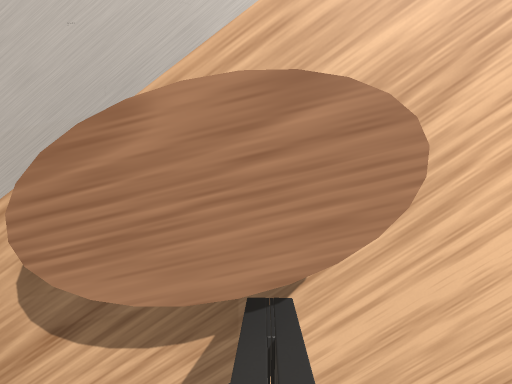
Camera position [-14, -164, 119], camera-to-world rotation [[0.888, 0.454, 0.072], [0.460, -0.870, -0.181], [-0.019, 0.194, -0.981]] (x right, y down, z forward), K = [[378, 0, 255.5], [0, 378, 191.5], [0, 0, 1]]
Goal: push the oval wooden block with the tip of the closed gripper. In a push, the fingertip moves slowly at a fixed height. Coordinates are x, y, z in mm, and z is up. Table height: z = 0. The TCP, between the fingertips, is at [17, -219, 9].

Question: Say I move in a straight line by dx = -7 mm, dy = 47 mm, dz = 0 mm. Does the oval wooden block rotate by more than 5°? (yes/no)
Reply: yes
